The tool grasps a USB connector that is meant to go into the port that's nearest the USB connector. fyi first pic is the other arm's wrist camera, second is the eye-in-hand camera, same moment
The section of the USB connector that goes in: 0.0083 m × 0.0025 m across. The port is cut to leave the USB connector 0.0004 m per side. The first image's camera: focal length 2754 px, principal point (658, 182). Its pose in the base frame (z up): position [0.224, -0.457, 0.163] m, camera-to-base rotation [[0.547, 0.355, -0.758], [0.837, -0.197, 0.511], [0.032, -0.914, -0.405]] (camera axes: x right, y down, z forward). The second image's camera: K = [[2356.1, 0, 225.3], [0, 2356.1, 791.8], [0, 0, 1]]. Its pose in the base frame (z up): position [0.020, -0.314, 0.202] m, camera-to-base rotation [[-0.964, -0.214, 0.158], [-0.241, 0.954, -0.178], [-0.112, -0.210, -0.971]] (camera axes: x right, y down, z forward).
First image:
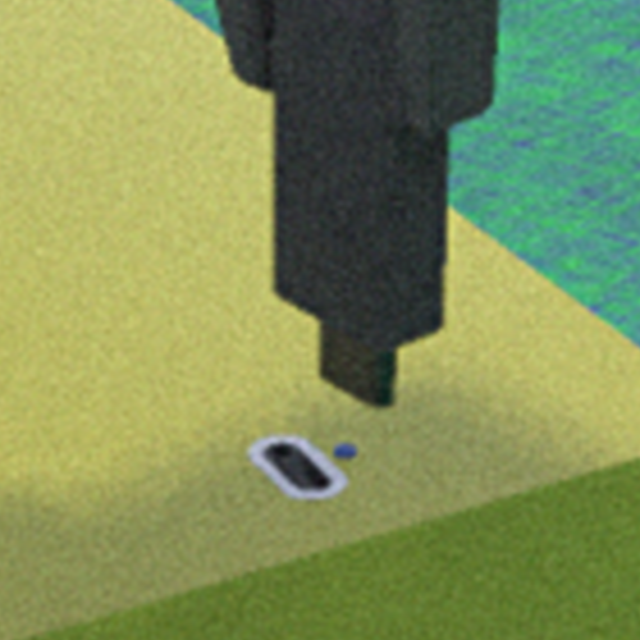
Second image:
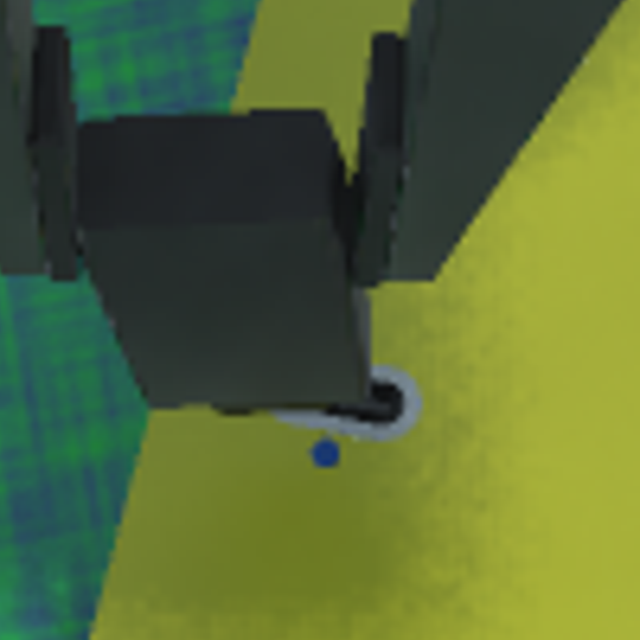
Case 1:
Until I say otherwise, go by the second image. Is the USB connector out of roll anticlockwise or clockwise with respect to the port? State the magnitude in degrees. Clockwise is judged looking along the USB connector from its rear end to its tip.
13 deg anticlockwise
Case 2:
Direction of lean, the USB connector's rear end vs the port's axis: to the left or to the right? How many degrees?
1 deg left
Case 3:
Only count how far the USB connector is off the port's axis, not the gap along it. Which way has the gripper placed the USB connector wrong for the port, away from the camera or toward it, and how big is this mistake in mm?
Toward the camera, 2.1 mm.
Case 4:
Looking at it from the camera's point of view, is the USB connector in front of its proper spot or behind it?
front
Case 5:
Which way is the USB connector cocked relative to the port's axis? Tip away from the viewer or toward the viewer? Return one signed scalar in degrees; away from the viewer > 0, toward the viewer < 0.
+1
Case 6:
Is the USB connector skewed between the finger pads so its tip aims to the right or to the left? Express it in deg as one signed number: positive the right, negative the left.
+8
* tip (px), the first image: (356, 390)
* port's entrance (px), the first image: (297, 467)
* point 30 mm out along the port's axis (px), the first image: (288, 132)
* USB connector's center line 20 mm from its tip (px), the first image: (359, 165)
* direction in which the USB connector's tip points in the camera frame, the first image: [-0.05, 0.91, 0.40]
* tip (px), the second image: (270, 397)
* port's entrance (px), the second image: (340, 395)
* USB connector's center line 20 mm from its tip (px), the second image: (232, 273)
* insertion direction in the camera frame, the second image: [0.11, 0.21, 0.97]
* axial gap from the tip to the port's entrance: 0.0077 m
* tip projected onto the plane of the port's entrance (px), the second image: (280, 438)
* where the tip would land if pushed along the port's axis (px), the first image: (358, 473)
